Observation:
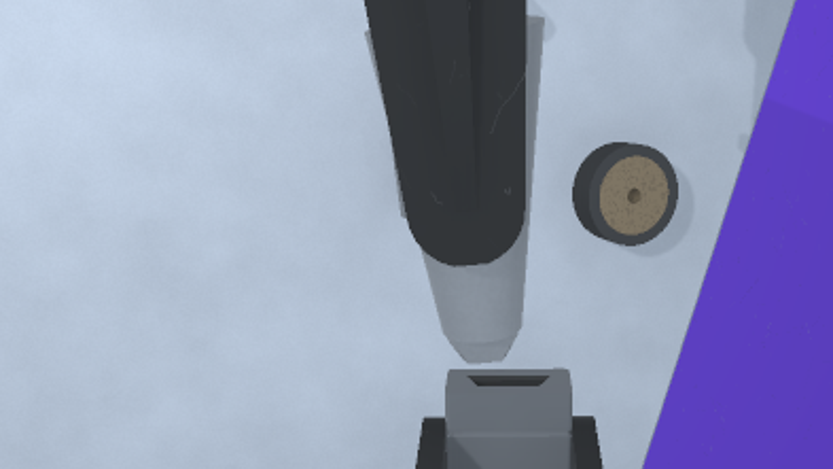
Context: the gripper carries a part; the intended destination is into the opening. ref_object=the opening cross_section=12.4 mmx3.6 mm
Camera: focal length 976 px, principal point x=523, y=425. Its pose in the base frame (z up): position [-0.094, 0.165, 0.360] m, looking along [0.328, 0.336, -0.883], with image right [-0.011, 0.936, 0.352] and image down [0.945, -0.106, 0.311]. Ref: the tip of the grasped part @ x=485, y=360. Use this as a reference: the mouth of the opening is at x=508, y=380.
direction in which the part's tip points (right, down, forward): [0.07, 0.89, 0.46]

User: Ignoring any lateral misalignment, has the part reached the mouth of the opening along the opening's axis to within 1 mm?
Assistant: no
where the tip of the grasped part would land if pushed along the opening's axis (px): x=485, y=385

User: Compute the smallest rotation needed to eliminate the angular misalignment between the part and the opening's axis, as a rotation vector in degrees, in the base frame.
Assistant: [0, -2, -5]

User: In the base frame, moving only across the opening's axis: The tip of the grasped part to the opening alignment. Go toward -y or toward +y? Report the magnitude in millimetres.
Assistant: 4.3 mm +y

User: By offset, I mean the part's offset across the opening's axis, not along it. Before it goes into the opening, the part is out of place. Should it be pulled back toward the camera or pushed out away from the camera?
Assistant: Pushed out

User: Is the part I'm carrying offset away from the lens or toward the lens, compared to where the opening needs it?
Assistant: It's offset toward the lens.

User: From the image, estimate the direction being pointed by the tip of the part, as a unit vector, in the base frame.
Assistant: [0.99, 0.12, -0.11]

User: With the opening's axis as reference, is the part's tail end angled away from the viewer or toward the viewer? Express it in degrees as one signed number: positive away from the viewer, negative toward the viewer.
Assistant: -3

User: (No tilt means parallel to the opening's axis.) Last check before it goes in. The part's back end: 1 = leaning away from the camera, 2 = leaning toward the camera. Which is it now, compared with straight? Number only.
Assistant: 2

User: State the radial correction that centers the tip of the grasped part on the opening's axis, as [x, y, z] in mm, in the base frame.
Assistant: [-0.2, 4.3, -0.7]

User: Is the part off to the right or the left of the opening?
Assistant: It's off to the left.

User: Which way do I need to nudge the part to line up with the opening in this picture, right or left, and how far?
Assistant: Right, 3.8 mm
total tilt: 5°
